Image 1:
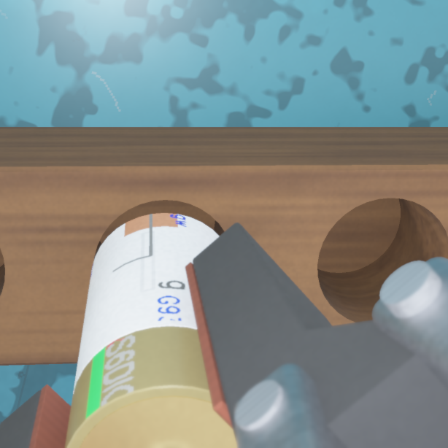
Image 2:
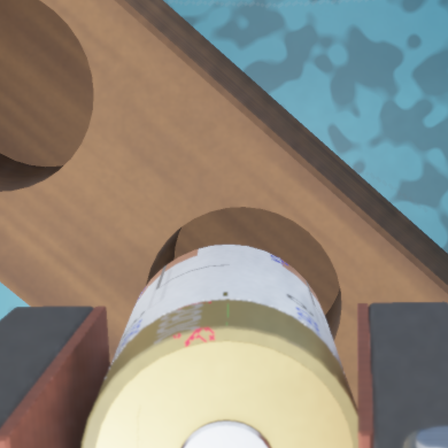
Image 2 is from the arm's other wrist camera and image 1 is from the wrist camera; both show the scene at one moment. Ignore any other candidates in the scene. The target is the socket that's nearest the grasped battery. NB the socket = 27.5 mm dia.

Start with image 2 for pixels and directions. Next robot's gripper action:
Swing the grasped battery's back end 6° to the left and 2° toward the bottom of the picture, pivoting on its tip. Shift the grasped battery 1.0 mm to the right and 2.4 mm toward the top of the picture. Then guide it straight in.
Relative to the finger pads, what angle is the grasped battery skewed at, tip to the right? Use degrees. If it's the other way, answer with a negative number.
-6
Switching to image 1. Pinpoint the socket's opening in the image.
(164, 267)
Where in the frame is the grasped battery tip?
(163, 278)
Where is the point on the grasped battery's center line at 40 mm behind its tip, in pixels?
(168, 423)
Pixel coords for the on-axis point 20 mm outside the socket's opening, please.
(171, 311)
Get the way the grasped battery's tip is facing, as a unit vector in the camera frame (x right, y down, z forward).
[-0.04, -0.35, 0.94]
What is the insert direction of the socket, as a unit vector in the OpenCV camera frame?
[-0.09, -0.26, 0.96]
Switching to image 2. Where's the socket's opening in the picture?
(243, 304)
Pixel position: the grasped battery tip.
(228, 341)
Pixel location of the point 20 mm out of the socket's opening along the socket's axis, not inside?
(229, 341)
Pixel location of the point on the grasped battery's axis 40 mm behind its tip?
(226, 433)
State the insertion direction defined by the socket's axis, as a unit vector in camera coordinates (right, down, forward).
[-0.03, -0.23, 0.97]
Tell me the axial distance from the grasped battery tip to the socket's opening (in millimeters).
11.2 mm
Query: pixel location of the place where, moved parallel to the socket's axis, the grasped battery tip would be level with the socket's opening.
(236, 320)
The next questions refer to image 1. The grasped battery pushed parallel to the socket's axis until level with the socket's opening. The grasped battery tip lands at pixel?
(159, 255)
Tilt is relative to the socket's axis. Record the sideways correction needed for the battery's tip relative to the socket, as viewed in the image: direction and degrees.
Left, 4°
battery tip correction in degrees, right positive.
-4
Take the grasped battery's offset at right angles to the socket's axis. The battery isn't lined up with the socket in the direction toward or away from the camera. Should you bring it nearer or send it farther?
Farther
